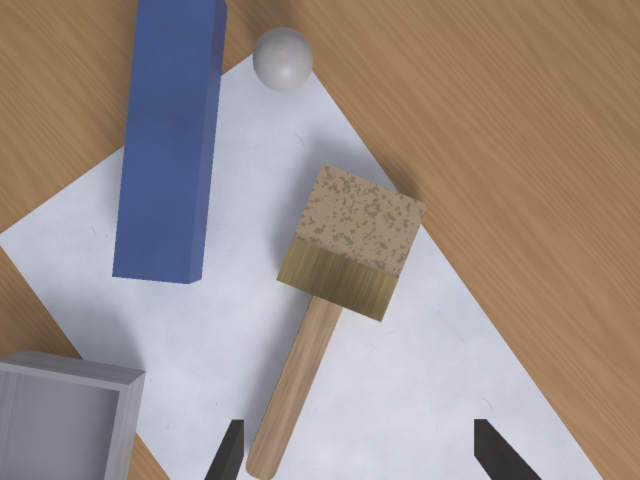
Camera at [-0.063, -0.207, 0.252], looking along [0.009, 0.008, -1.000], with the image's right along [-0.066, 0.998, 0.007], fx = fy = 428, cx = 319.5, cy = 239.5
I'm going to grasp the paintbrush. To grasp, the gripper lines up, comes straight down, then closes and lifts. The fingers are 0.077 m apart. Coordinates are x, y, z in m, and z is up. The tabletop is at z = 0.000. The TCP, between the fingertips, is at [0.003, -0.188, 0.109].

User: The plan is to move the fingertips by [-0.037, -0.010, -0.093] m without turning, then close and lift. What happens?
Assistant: The fingers miss it, and close on air.
